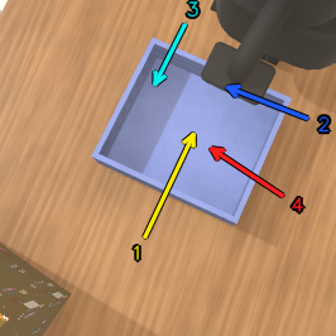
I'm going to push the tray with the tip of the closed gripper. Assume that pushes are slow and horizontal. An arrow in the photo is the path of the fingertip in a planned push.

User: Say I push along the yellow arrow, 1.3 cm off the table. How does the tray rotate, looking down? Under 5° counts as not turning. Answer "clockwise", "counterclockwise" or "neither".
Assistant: neither
